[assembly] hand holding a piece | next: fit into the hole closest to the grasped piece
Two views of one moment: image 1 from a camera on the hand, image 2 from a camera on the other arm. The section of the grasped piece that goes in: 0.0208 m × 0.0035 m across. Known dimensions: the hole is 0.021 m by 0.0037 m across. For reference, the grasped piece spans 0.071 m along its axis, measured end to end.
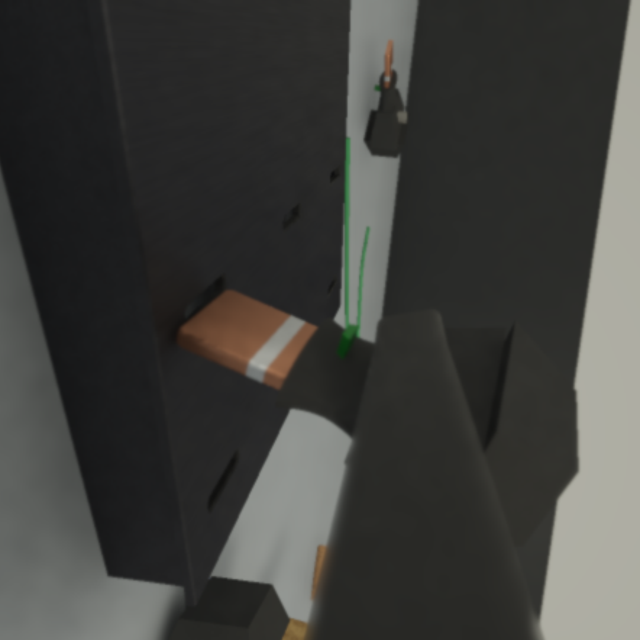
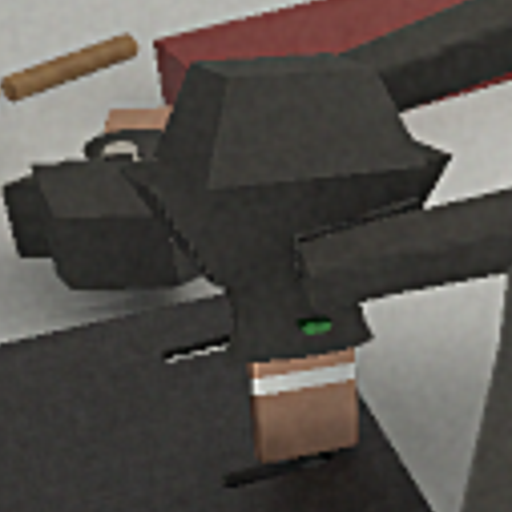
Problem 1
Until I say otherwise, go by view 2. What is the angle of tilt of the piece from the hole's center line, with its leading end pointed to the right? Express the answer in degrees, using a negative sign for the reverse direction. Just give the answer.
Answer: -3
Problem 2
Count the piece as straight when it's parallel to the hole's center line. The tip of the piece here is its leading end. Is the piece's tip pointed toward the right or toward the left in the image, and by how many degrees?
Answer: Toward the left, 3°
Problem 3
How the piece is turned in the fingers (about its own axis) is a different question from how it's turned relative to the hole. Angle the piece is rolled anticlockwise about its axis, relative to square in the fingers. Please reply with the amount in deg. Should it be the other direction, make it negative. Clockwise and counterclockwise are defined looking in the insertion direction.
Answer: 0
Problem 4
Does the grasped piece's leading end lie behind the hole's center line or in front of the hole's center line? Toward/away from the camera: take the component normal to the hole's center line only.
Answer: Behind
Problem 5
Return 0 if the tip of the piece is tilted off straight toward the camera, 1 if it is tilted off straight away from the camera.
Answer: 0
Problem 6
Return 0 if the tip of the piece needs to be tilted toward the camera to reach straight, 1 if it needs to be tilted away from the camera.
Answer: 1
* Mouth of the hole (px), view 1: (207, 299)
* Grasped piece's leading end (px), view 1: (204, 315)
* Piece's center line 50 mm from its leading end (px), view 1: (447, 420)
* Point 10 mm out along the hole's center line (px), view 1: (257, 305)
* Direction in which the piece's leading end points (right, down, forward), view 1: [-0.92, -0.40, -0.01]
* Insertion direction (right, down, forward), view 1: [-0.99, -0.12, 0.05]
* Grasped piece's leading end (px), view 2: (307, 451)
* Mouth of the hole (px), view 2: (276, 468)
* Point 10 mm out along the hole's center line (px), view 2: (270, 426)
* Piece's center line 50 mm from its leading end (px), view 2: (290, 190)
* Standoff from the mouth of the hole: 2 mm
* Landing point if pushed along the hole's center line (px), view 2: (308, 458)
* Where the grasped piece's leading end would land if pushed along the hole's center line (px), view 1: (195, 314)
